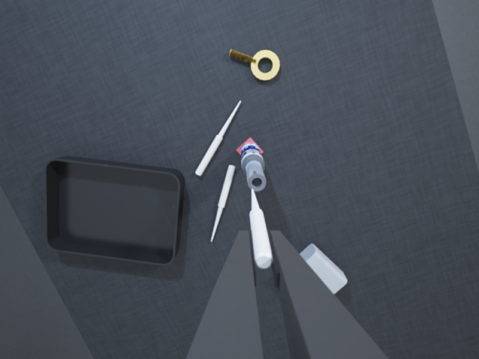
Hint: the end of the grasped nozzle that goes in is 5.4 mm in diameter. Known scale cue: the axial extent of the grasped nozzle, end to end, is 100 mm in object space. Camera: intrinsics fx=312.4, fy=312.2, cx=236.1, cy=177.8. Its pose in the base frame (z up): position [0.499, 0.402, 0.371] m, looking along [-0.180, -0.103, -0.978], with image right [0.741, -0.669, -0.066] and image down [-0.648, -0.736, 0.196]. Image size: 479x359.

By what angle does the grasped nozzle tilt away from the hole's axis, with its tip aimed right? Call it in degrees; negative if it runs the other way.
0

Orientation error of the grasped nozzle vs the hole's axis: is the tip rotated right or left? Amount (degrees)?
0°

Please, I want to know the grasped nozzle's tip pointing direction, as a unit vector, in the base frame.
[0.00, 0.10, -1.00]

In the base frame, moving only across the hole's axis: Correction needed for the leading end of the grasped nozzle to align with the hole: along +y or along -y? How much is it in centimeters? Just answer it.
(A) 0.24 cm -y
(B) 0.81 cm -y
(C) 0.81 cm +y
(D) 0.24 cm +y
A

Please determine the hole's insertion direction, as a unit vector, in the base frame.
[0.00, 0.10, -1.00]

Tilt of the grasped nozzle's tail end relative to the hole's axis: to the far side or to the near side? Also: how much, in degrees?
0°
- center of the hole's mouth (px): (256, 182)
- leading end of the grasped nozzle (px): (252, 189)
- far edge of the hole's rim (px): (257, 187)
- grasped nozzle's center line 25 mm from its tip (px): (254, 201)
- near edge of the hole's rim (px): (256, 177)
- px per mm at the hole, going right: 1.3
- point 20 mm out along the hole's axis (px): (258, 190)
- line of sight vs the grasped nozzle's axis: 18°

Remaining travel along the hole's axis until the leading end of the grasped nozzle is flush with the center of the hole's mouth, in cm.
Hard to tell at this size: about 0.90 to 3.40 cm. A closer look would help.
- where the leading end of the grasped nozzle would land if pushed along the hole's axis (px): (251, 183)
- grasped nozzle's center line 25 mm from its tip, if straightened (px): (254, 201)
